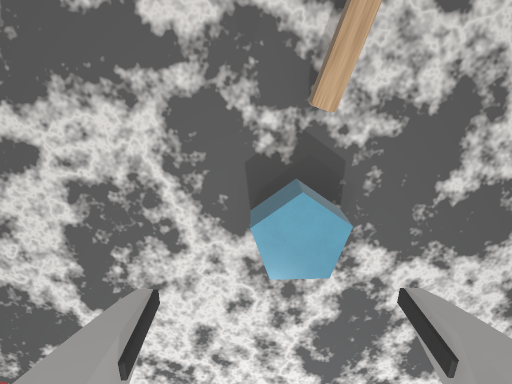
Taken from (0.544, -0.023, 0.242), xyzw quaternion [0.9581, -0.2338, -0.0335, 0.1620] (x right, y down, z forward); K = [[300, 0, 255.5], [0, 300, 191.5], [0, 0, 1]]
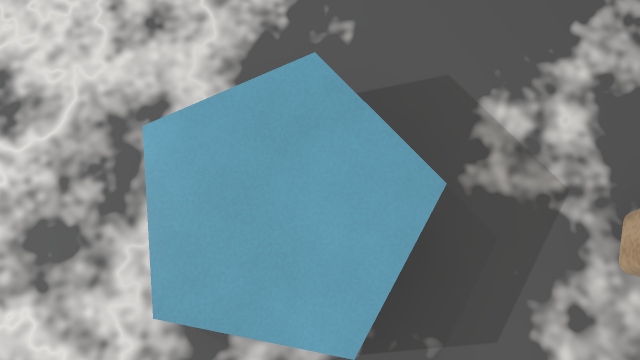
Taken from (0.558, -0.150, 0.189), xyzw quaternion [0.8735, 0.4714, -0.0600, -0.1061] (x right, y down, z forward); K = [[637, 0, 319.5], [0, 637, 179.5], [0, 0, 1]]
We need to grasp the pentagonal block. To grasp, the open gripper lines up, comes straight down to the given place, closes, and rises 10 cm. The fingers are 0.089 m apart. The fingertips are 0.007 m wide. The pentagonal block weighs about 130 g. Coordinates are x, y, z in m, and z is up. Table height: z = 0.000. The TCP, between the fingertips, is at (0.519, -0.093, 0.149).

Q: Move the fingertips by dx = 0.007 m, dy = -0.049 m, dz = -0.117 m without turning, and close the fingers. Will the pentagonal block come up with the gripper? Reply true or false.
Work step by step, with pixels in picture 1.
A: Open fingertips: (244, 241) and (357, 241)
Their height above the table: 0.031 m
Way in: clear.
The fingers overlap it by 0.004 m from their tips.
Width at the pads: 0.070 m
Once gripped, the pads press on it about 20° from head-on.
Weight: about 130 g
Center of mass: (297, 232), 0.001 m horizontally from the middle of where it's gripped
The pads can hold that.
Answer: true

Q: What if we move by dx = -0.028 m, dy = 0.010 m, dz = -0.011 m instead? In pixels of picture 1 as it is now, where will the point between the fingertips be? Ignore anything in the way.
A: (205, 285)

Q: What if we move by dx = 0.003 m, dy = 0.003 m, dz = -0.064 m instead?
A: (271, 216)

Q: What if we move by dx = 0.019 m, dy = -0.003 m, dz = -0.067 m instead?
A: (300, 211)
